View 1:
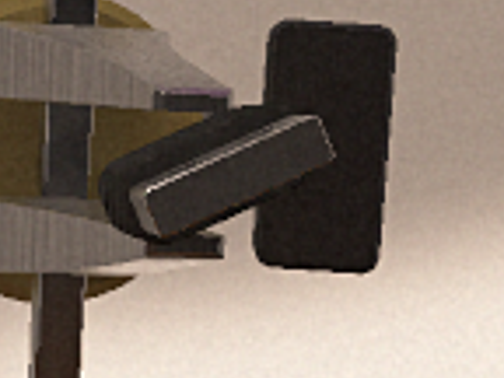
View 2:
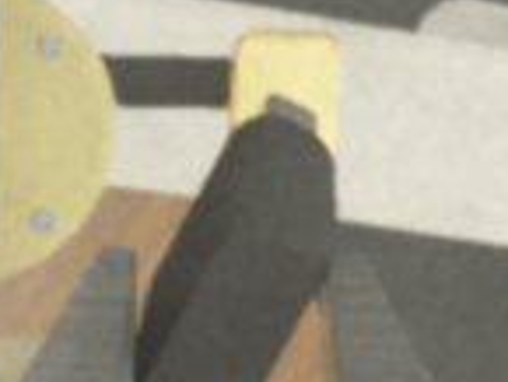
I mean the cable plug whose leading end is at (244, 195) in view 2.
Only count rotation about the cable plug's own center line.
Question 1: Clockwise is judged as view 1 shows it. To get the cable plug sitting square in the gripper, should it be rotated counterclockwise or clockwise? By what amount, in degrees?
26° clockwise
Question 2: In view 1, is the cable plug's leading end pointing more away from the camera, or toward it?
Toward
